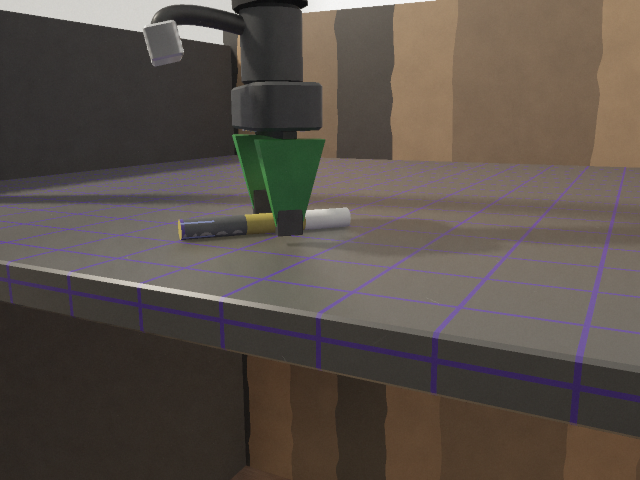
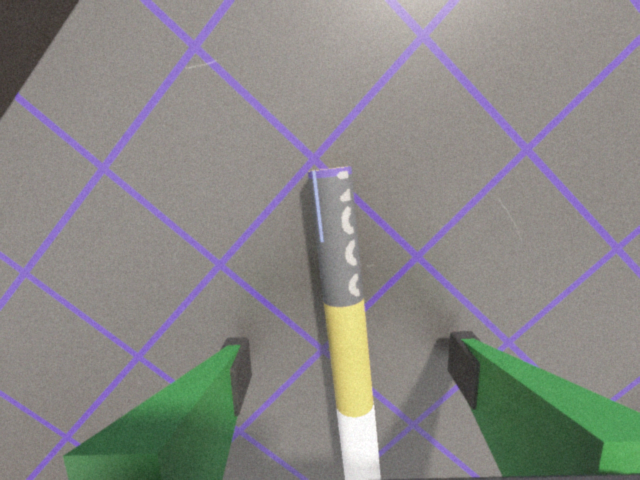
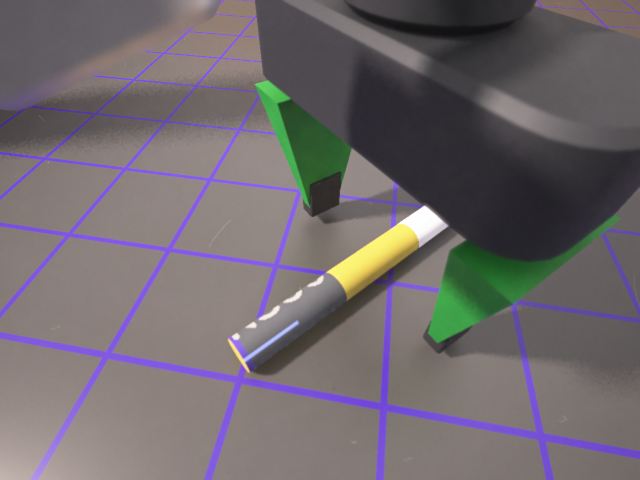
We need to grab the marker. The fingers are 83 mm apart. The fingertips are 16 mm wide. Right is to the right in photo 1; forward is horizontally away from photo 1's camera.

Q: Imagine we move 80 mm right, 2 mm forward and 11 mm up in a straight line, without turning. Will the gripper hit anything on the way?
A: No.
